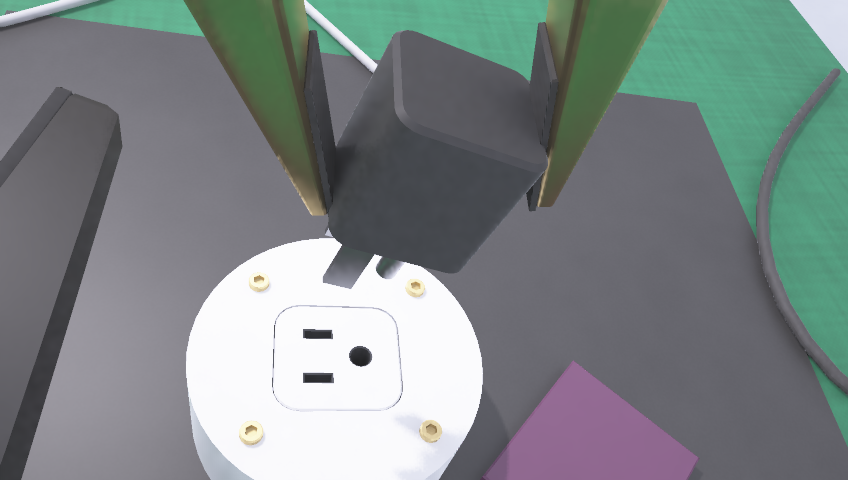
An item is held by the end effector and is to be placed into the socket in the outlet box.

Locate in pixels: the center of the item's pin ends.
(359, 265)
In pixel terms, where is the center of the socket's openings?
(338, 355)
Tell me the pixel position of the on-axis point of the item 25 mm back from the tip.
(408, 191)
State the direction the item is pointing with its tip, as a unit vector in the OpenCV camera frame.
[-0.44, 0.59, 0.68]
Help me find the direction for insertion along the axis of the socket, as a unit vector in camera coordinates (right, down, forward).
[-0.21, 0.61, 0.77]
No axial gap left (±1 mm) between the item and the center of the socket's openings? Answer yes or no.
no
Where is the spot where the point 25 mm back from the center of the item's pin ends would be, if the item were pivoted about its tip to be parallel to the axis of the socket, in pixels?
(378, 187)
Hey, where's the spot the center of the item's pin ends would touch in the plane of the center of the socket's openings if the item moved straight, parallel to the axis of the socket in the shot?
(338, 356)
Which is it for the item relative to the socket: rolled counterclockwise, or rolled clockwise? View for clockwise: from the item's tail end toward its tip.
clockwise
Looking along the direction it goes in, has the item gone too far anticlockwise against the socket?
No
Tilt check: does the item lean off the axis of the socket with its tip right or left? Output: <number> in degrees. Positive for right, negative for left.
-14
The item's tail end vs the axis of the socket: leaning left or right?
right
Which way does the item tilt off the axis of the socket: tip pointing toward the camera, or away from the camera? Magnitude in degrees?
4 degrees toward
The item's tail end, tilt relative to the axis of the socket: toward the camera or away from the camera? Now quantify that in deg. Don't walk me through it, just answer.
4 degrees away
